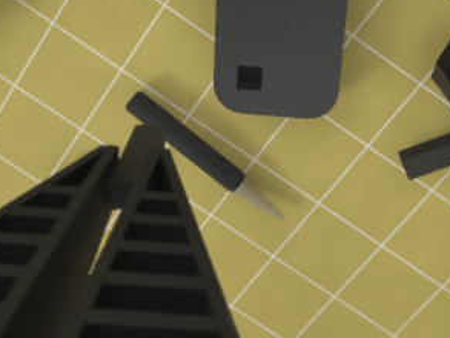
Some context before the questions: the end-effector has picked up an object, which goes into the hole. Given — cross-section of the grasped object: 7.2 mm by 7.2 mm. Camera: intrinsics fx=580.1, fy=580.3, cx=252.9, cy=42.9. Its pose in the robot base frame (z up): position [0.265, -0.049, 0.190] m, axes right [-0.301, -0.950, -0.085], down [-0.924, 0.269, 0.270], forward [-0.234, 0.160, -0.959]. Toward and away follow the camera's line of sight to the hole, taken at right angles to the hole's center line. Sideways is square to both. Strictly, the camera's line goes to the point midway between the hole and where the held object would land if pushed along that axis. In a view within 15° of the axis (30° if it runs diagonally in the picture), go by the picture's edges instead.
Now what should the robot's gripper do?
Tilt the object's tail end 4.4° left and 3.8° towards the camera, pivoting on its tip. Roll it 5.6° clockwise, as seen from its tail end. Shift the object 18.8 mm right and 15.5 mm towards the camera. Then guide it straight in.
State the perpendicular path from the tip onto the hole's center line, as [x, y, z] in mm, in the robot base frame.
[-0.8, -24.4, 0.0]
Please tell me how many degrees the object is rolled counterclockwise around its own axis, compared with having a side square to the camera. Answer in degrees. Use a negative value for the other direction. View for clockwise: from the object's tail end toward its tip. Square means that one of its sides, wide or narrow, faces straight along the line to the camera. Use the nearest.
25.9
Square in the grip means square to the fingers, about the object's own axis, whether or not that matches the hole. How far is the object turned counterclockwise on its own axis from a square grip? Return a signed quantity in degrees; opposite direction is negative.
5.6
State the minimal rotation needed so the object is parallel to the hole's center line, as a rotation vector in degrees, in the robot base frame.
[-1, 6, 0]
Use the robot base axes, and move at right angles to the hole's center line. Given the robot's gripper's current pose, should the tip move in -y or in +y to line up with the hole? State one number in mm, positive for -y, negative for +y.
24.4
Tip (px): (150, 136)
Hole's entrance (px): (249, 78)
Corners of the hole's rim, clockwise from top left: (237, 65), (262, 67), (261, 91), (236, 89)
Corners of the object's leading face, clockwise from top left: (135, 124), (162, 124), (165, 147), (139, 148)
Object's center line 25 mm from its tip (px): (127, 193)
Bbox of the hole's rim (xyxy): [236, 65, 262, 91]
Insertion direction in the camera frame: [0.09, -0.27, 0.96]
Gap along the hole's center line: 29.6 mm
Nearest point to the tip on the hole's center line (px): (238, 116)
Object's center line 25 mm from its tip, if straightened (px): (122, 184)
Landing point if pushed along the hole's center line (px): (174, 96)
